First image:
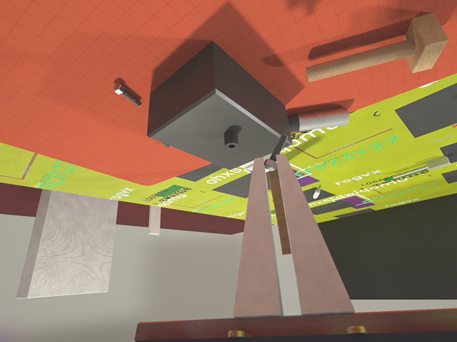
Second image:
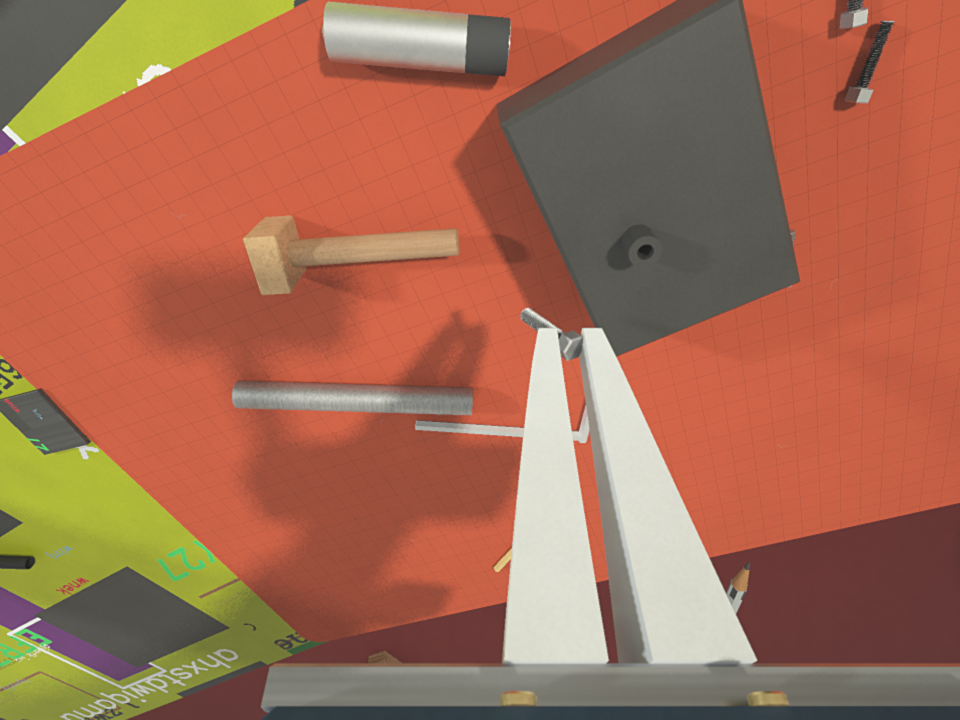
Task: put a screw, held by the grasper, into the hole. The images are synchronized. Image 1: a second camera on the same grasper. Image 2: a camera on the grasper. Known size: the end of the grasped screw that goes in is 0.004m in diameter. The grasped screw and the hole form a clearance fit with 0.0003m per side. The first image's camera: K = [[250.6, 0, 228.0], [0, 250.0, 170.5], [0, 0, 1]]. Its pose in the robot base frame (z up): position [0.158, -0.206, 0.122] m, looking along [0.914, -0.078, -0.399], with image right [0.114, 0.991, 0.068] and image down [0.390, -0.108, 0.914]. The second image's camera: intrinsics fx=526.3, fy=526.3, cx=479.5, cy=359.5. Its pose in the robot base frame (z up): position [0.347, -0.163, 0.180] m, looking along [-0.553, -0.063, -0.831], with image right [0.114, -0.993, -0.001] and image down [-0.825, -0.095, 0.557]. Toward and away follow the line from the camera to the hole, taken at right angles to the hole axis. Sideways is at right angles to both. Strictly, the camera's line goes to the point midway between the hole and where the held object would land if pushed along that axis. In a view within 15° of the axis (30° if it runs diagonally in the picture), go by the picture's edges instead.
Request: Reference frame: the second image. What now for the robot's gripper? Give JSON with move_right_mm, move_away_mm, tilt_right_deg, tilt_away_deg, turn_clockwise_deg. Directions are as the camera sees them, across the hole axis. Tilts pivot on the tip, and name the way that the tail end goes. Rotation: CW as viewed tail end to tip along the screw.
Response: {"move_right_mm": 35.6, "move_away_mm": -0.1, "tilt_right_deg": -29, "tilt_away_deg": -16, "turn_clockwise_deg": 0}
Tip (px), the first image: (284, 136)
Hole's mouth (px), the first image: (231, 146)
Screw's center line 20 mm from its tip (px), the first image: (269, 167)
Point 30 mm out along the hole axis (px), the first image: (235, 190)
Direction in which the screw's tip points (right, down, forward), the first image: [0.47, -0.85, 0.25]
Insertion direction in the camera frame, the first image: [-0.07, -0.91, 0.40]
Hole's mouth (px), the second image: (645, 252)
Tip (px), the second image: (525, 314)
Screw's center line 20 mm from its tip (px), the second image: (573, 348)
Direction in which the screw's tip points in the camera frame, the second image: [-0.54, -0.48, 0.69]
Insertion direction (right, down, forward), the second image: [0.00, -0.56, 0.83]
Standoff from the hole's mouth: 8 mm
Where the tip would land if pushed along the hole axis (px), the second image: (523, 301)
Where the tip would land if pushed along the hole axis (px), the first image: (282, 124)
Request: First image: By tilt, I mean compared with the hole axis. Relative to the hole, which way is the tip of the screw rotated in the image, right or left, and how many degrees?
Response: Right, 32 degrees
